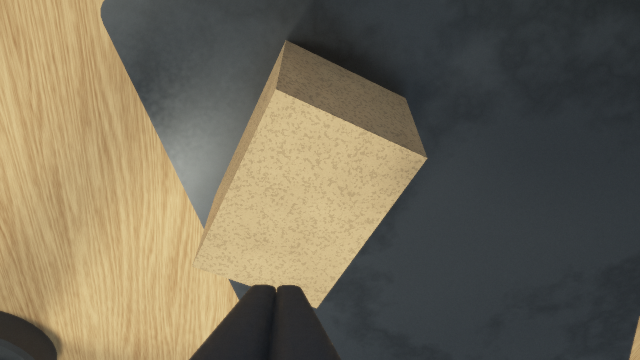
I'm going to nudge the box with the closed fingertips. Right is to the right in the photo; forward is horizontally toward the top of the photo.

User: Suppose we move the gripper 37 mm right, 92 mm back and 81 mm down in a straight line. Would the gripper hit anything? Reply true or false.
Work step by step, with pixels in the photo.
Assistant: Path of the gripper's tip: [276, 295] to [367, 296]
Height above the table: 135 mm to 54 mm
Nothing is in the way.
Answer: false
